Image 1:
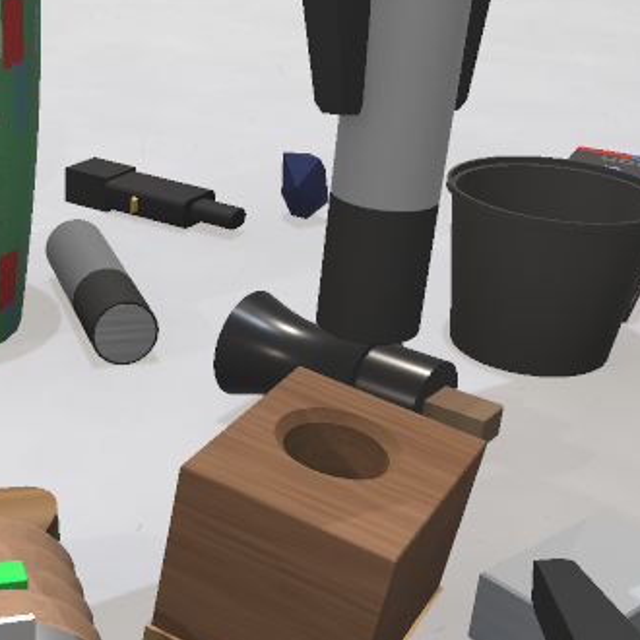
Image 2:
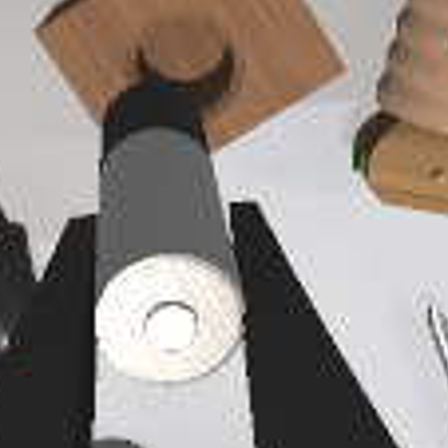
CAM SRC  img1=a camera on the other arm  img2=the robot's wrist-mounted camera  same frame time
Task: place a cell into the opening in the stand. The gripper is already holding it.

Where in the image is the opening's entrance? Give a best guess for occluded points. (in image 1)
[338, 442]
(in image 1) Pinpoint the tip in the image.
[367, 325]
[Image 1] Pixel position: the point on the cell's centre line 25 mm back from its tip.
[386, 186]
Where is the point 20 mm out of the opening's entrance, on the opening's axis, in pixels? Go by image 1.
[364, 343]
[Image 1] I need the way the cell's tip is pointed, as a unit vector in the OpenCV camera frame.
[-0.07, 0.86, 0.50]
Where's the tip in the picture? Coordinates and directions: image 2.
[152, 129]
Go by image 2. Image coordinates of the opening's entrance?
[184, 67]
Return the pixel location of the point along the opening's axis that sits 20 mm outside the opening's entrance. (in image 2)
[185, 89]
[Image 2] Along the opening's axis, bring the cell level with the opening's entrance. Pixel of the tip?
[154, 104]
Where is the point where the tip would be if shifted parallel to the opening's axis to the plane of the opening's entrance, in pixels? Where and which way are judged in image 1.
[343, 416]
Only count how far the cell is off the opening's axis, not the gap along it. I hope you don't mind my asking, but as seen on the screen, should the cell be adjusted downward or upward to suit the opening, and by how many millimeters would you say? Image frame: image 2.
Upward, 7.5 mm
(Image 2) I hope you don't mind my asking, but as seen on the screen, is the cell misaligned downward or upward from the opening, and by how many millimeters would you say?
Downward, 7.5 mm
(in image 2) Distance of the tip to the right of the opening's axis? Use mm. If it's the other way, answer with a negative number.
-6.0
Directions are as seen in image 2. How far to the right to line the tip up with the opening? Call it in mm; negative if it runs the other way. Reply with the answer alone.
6.0
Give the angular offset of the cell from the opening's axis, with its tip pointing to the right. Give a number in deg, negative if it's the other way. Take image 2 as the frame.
-3.2
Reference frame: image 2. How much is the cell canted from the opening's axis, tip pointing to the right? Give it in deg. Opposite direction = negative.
-3.2
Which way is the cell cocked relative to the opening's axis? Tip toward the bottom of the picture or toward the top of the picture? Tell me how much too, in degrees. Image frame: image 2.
up, 6.1 deg
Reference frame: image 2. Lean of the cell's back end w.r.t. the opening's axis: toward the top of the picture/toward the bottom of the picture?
down
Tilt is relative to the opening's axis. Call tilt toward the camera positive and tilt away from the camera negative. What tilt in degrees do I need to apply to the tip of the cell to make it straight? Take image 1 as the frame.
-2.5°
